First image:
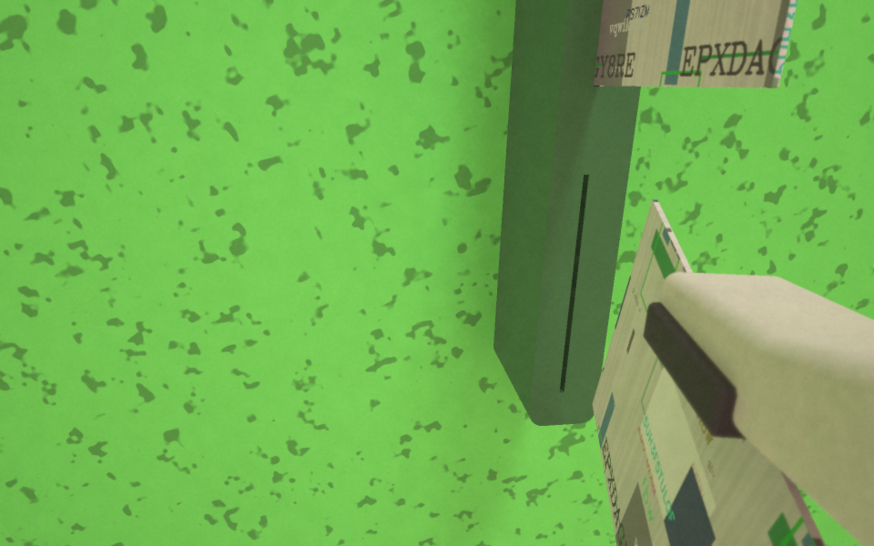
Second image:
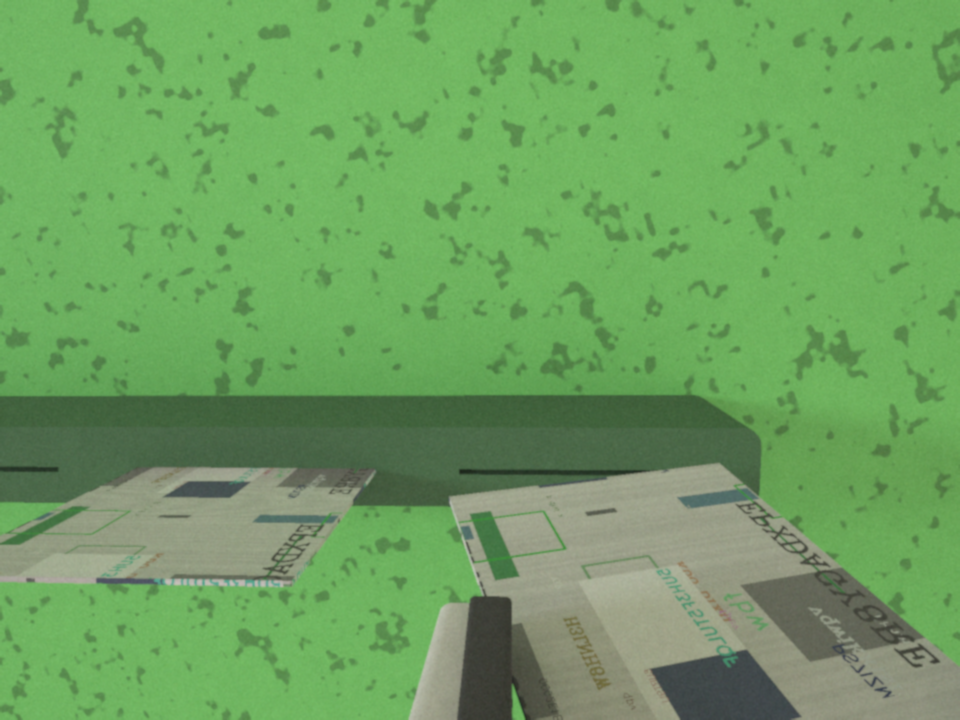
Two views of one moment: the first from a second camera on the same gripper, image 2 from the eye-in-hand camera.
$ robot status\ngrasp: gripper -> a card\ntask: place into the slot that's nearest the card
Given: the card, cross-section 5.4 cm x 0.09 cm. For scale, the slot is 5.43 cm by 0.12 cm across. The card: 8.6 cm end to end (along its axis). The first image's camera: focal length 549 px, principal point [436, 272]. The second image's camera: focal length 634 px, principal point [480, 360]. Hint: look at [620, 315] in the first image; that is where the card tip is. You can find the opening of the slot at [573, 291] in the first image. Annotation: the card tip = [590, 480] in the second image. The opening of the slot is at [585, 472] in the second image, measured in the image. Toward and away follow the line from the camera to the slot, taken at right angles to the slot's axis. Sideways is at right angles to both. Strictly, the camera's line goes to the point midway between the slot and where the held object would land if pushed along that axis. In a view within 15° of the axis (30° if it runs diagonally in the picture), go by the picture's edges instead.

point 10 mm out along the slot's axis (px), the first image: [590, 307]
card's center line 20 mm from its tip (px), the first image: [639, 388]
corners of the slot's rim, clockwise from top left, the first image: [583, 179], [588, 179], [564, 388], [559, 388]
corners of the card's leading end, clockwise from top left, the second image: [456, 495], [712, 463], [711, 467], [456, 499]
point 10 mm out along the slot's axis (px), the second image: [590, 487]
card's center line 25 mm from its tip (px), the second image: [654, 565]
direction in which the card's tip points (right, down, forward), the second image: [-0.23, -0.34, 0.91]
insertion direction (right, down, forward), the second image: [0.06, -0.13, 0.99]
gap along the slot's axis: 16.4 mm
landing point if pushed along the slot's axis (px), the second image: [581, 456]
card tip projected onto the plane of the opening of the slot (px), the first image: [588, 287]
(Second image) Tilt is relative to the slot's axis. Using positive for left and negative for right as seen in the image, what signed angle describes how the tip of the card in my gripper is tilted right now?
11°
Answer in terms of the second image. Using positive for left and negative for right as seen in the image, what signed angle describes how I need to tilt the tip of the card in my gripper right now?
-11°
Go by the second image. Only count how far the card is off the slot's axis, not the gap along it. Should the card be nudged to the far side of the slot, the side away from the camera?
Yes
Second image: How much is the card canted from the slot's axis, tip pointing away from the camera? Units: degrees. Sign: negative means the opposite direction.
-18
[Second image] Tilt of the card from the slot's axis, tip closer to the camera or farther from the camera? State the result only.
closer
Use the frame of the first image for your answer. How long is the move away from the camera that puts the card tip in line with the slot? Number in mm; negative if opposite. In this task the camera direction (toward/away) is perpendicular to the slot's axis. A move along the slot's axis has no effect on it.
-2.2
